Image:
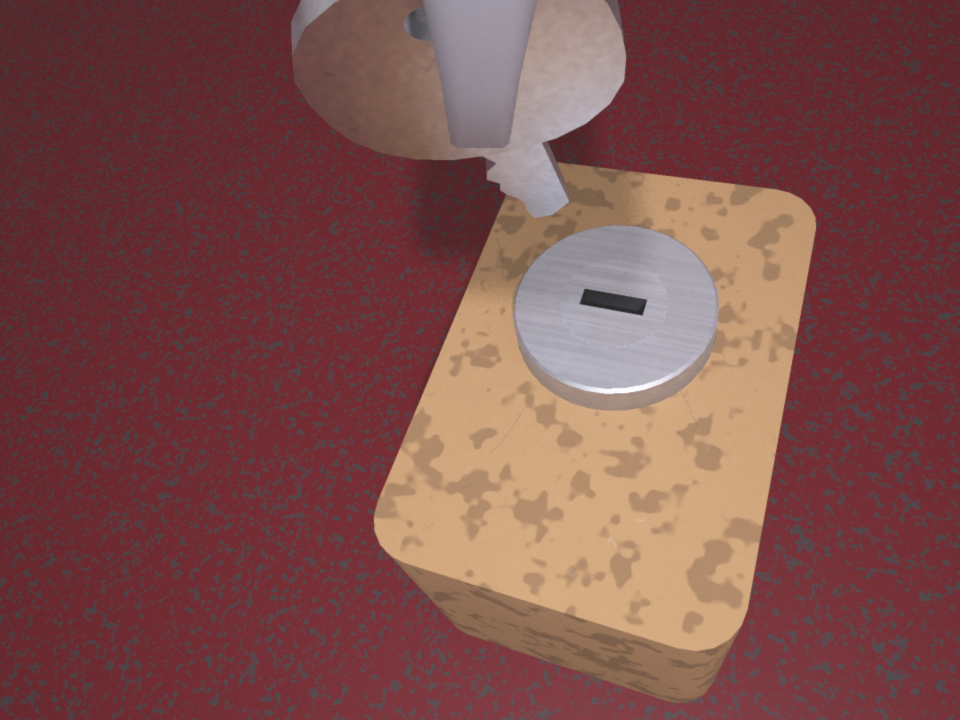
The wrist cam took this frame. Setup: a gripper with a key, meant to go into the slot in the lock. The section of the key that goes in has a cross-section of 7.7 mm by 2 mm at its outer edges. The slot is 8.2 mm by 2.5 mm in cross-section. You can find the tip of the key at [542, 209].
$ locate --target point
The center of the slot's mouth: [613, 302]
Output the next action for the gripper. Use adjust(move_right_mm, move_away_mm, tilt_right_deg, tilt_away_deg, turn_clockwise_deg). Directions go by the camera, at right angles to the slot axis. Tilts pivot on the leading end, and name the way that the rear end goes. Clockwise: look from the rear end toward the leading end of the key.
adjust(7.5, -9.5, 7, 19, 19)
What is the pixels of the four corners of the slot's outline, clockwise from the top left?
[584, 288], [647, 299], [642, 315], [579, 304]
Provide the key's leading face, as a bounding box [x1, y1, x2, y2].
[533, 200, 552, 217]
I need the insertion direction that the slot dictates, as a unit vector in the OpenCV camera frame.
[0.18, 0.51, 0.84]
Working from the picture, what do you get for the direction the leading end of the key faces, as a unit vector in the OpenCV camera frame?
[0.29, 0.19, 0.94]
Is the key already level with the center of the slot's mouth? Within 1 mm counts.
no
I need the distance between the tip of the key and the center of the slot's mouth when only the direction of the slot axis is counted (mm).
8.5 mm
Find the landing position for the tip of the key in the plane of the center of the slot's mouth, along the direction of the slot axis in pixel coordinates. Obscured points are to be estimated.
[549, 251]
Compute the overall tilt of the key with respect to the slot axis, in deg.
20 degrees
